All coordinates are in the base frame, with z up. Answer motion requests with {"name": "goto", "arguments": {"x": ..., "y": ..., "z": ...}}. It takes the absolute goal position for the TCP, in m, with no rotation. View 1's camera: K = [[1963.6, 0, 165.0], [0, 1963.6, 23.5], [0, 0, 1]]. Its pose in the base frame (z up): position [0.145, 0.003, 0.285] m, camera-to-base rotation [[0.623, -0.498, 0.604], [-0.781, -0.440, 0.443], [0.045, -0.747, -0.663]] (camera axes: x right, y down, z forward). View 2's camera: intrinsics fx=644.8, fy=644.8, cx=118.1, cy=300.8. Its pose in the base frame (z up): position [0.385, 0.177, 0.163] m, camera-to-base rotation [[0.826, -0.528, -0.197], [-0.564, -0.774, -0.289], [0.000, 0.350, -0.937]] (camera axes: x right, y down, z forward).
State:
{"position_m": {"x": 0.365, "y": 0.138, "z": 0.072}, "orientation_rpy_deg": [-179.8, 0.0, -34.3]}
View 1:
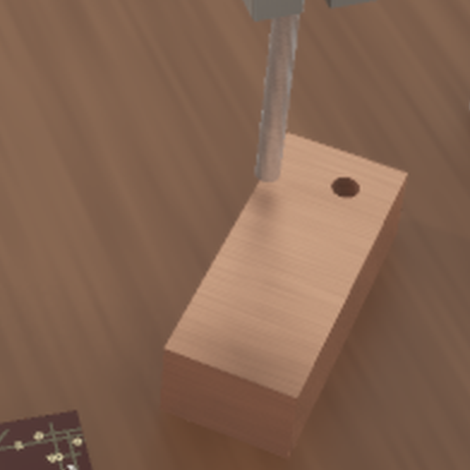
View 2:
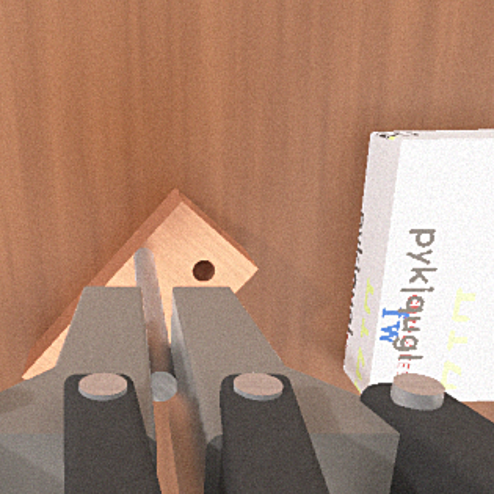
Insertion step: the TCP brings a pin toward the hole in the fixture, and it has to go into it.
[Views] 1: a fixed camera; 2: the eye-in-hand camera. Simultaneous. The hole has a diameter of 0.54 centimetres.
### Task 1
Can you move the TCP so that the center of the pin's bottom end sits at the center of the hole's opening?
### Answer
{"name": "goto", "arguments": {"x": 0.374, "y": 0.126, "z": 0.069}}
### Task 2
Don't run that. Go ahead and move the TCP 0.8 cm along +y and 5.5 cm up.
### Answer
{"name": "goto", "arguments": {"x": 0.365, "y": 0.146, "z": 0.127}}
